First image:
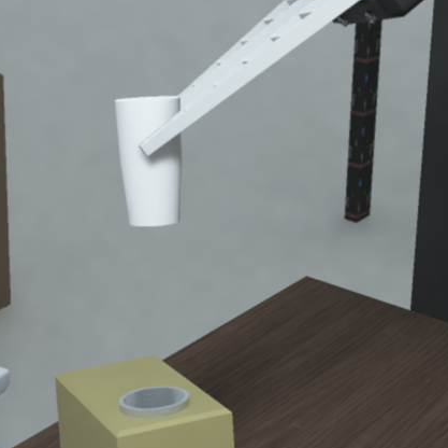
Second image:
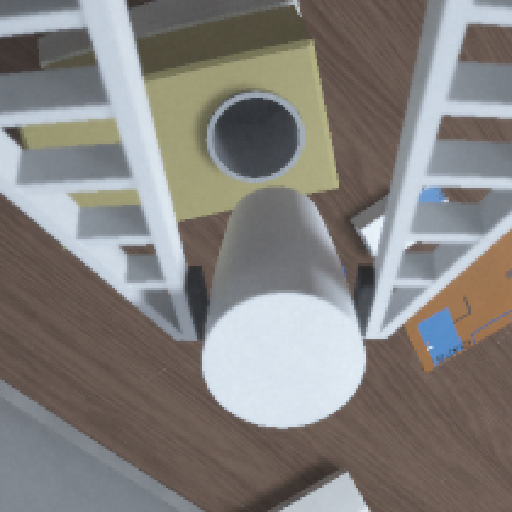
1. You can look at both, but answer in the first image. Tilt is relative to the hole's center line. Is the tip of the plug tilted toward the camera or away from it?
toward
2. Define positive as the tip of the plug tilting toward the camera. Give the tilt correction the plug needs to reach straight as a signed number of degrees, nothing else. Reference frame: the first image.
-3
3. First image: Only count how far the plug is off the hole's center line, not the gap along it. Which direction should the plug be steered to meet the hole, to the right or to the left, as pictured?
It should be steered to the left.
